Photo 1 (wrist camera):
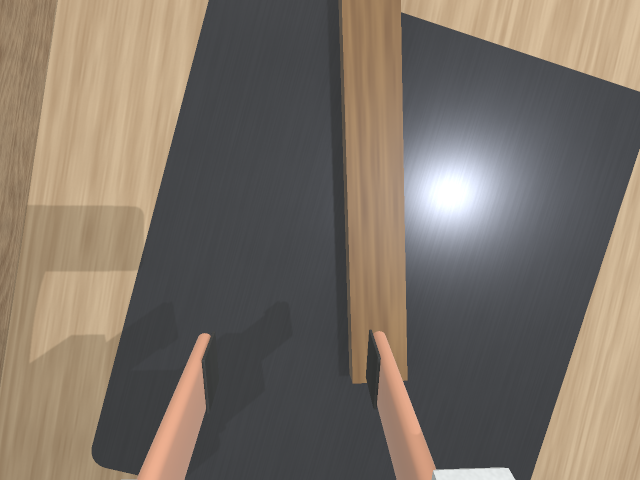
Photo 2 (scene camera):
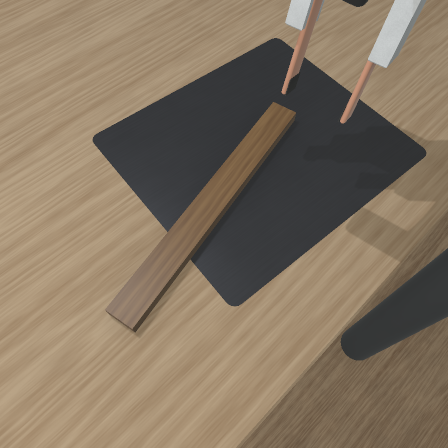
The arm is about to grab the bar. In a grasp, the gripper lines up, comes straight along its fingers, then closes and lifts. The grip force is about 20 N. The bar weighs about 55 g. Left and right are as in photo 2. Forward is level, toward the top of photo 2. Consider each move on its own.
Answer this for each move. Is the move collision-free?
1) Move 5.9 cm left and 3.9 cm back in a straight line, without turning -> Yes.
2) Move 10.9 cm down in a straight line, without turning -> No.
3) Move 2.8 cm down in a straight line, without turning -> Yes.
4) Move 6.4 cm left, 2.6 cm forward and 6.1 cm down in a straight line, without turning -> No.
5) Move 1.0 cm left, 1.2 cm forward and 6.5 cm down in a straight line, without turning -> No.
